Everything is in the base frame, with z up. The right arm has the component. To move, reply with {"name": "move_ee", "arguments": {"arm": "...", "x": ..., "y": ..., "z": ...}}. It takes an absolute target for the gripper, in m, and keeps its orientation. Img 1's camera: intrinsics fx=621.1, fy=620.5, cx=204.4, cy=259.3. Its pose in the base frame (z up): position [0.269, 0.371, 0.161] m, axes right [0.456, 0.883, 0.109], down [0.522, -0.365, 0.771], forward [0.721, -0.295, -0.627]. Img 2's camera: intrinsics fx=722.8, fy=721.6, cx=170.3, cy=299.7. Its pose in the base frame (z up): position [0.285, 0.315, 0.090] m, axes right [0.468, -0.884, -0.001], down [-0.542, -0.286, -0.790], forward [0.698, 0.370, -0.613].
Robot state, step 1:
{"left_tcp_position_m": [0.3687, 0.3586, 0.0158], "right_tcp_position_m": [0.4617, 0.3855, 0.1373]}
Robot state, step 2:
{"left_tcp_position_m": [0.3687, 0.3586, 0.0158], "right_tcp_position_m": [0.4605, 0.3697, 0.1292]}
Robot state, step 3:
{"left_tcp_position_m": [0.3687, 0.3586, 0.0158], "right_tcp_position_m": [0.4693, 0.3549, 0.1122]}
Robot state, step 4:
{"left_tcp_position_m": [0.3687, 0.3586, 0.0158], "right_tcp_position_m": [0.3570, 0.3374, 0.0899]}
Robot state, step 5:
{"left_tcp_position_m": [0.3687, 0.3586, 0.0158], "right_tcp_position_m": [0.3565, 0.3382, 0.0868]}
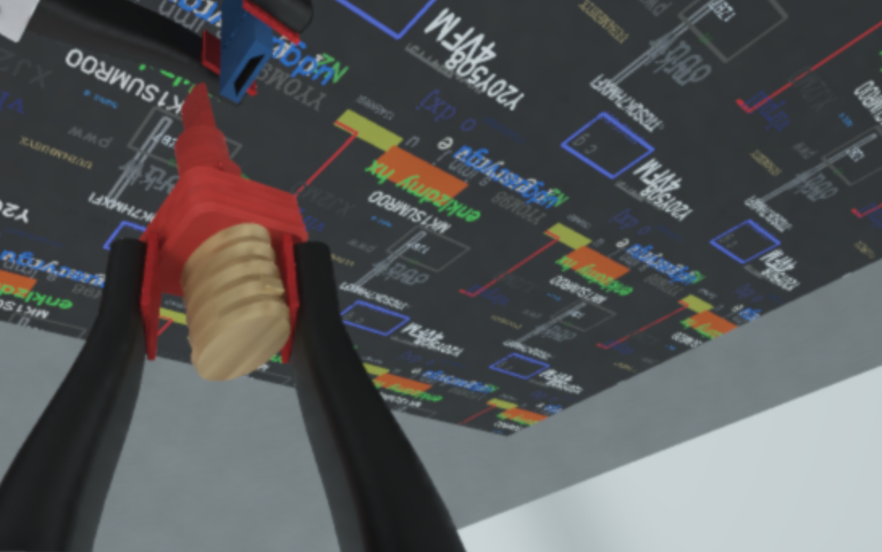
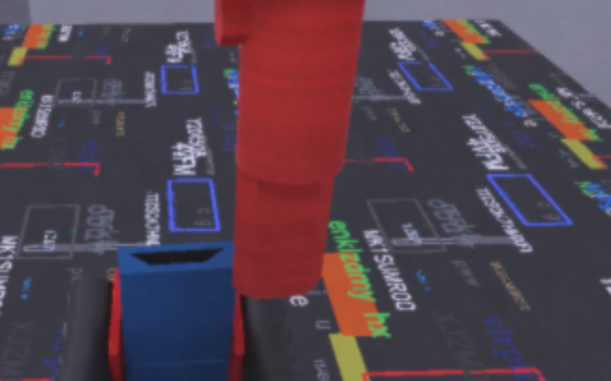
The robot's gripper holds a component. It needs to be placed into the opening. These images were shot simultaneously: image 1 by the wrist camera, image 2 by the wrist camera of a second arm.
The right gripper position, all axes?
[0.3565, 0.3382, 0.0868]
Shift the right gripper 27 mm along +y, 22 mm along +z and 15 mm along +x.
{"name": "move_ee", "arguments": {"arm": "right", "x": 0.3715, "y": 0.3652, "z": 0.1088}}
